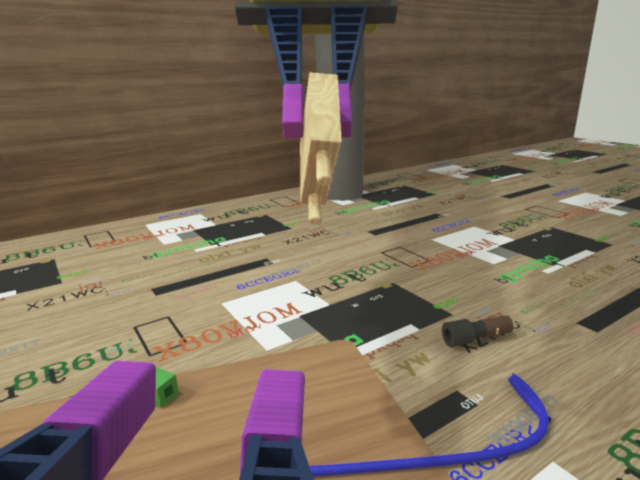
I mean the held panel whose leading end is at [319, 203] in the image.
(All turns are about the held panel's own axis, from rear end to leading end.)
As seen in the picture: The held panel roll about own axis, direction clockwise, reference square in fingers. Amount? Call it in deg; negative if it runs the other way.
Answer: 8
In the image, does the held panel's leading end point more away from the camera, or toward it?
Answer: Toward
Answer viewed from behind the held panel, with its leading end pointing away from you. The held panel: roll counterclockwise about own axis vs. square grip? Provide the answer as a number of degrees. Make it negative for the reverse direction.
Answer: 8
